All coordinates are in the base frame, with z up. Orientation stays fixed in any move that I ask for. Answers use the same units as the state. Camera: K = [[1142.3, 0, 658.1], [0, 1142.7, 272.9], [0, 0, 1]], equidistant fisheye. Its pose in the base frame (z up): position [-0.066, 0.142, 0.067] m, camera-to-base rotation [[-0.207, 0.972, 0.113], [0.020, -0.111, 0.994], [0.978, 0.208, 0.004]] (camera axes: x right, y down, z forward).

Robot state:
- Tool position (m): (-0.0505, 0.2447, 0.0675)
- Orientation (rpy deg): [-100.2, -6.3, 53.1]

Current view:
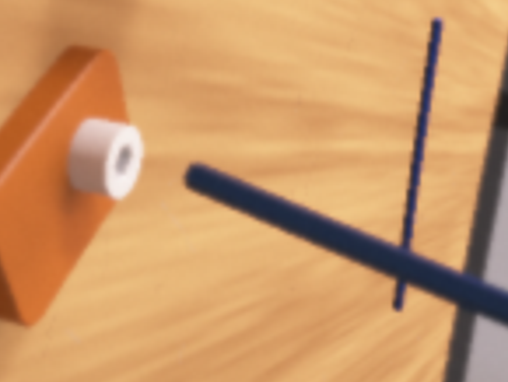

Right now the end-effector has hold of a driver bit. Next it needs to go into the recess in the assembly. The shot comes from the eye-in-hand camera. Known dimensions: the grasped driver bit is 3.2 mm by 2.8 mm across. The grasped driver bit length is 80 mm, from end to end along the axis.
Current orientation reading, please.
[-100.2, -6.3, 53.1]

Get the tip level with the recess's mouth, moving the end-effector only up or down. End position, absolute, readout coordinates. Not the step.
(-0.0505, 0.2447, 0.0592)
